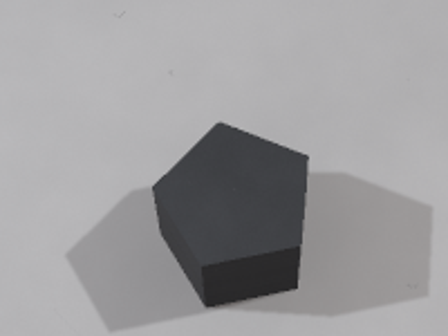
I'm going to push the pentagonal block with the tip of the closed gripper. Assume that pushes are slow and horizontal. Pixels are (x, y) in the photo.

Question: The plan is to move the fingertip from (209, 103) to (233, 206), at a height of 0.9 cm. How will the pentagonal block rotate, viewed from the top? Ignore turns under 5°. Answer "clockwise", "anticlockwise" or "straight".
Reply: straight
